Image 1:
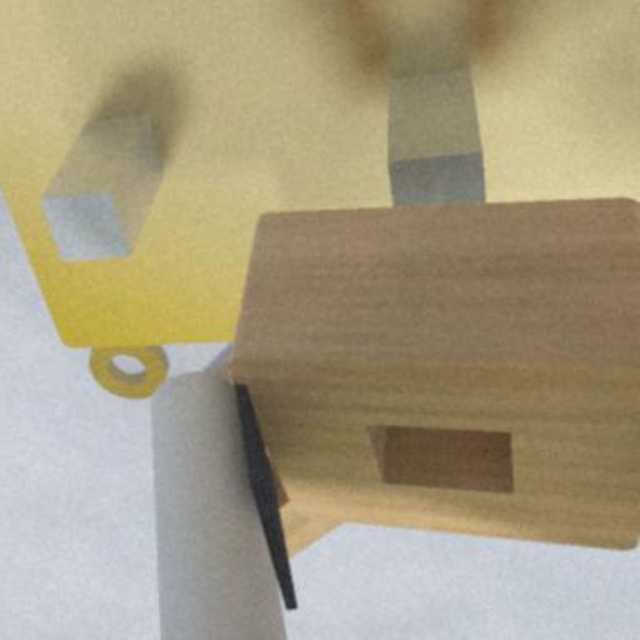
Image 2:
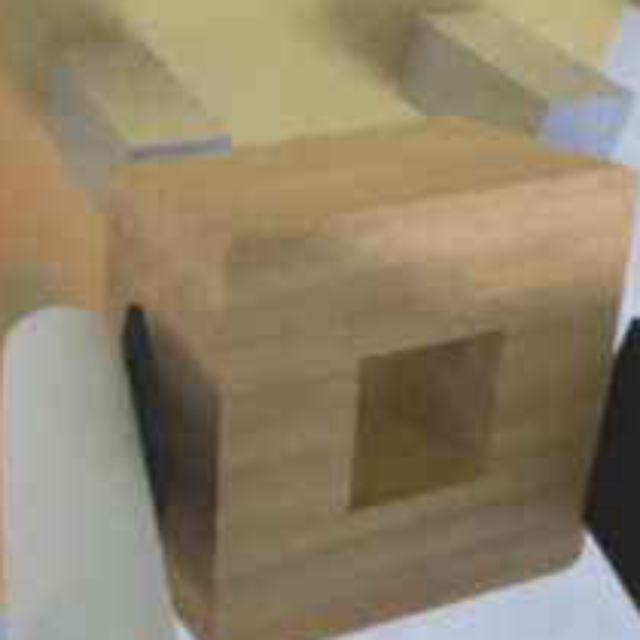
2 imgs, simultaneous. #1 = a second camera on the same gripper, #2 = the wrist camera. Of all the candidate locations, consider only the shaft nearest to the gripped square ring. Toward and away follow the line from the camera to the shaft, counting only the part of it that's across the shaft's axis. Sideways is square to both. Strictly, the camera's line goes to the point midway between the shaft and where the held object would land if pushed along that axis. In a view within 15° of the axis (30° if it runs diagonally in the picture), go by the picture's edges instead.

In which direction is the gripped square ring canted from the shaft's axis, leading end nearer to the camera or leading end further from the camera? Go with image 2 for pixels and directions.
Further
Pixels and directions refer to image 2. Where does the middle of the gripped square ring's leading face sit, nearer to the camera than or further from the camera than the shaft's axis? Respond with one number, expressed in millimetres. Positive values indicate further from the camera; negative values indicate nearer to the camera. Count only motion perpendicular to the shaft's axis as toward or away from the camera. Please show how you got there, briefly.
Image 2: leading end at (283, 328), shaft at (174, 190)
Image 1: leading end at (445, 309), shaft at (438, 195)
Let g be the gap along the axis, d the offset away from image 2's camera, and s the offset to the right in image 2
s ≈ 0.0 mm
In image 2 it looks 18.5 mm out along the axis: 0.66 g + 0.75 d = 18.5
In image 1 it looks 15.0 mm out along the axis: 0.53 g - 0.65 d + 0.54 s = 15.0
Solving: g = 28.2 mm, d = -0.1 mm
Answer: -0.1
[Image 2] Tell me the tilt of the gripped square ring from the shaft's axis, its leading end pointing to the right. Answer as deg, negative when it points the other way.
-13
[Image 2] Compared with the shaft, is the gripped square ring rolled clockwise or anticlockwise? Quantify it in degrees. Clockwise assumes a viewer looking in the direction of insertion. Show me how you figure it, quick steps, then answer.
Across its leading end, its midline runs from (274, 499) to (293, 137)
Matched to the shaft, that would run from (274, 499) to (293, 137)
So it's rolled about 0°
Answer: 0°
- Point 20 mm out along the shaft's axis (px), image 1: (443, 272)
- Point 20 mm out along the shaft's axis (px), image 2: (247, 283)
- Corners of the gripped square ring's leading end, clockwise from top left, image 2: (103, 165), (464, 112), (428, 460), (104, 542)
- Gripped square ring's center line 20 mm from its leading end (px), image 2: (415, 414)
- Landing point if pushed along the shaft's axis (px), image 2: (174, 190)
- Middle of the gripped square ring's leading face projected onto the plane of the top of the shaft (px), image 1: (438, 195)
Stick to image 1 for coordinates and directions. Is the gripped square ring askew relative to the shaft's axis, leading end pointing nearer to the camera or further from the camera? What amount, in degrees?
Nearer, 15°
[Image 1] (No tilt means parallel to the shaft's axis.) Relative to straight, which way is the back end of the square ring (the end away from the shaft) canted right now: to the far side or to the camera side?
Far side
